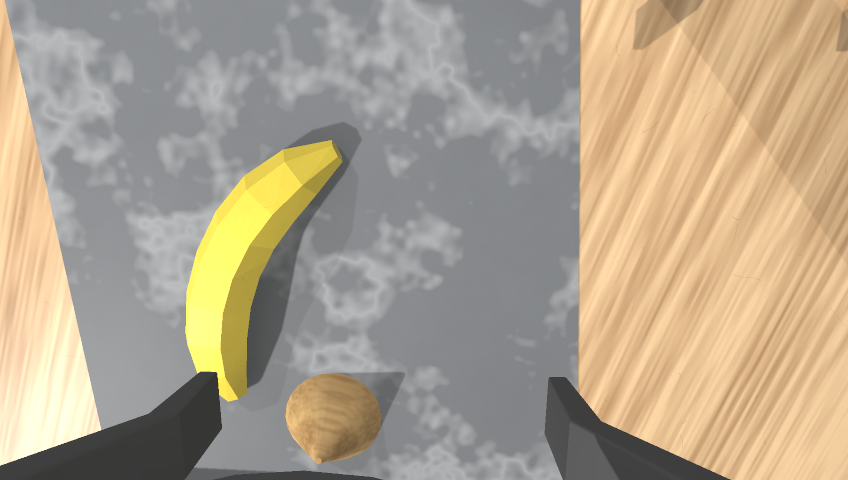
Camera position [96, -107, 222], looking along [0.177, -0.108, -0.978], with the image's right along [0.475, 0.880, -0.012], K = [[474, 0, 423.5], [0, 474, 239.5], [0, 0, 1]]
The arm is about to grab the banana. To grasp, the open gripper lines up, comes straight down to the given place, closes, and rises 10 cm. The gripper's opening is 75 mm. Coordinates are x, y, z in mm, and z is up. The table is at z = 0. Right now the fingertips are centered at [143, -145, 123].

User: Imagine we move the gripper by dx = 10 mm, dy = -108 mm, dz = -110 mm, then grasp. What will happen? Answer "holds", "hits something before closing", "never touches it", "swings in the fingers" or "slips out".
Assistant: slips out

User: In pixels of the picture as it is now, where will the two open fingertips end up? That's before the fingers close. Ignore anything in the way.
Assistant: [144, 389] and [298, 392]

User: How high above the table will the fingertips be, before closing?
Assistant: 13 mm
